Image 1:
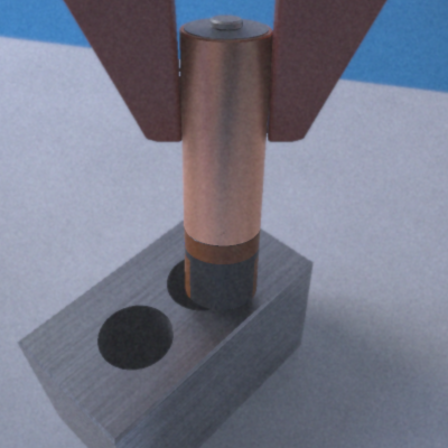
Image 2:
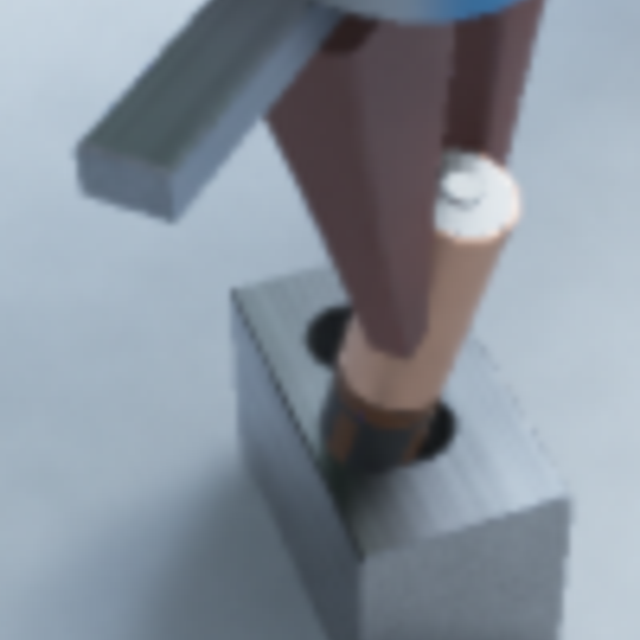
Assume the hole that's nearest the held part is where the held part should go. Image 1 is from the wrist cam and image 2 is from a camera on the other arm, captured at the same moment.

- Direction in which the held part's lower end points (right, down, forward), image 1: [-0.02, 0.82, 0.57]
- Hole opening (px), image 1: (201, 281)
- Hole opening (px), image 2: (403, 425)
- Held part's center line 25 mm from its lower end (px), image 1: (223, 176)
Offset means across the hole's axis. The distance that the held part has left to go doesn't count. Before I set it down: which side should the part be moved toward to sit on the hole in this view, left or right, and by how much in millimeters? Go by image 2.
Right, 4.5 millimeters
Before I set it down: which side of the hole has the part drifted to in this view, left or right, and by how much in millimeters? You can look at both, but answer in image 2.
Left, 4.5 millimeters
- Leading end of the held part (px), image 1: (221, 288)
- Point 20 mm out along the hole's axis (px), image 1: (196, 213)
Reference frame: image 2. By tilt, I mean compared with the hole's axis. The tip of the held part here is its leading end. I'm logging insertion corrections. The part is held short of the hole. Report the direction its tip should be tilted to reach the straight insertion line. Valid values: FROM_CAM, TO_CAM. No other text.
TO_CAM
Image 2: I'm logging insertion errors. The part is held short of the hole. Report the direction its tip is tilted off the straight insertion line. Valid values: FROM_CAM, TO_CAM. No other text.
FROM_CAM
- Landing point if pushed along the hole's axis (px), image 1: (221, 293)
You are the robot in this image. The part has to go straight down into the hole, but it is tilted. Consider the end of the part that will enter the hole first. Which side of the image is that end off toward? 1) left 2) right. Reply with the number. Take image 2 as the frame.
1
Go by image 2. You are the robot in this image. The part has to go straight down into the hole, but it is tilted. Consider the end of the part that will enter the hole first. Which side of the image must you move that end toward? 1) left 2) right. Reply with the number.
2
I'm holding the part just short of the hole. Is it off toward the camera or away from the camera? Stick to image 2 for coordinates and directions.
It's off toward the camera.
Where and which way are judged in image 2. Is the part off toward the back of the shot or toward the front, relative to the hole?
Toward the front
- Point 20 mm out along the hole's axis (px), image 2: (405, 320)
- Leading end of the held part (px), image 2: (370, 429)
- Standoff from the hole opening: 1.8 mm
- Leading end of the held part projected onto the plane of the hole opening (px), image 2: (370, 438)
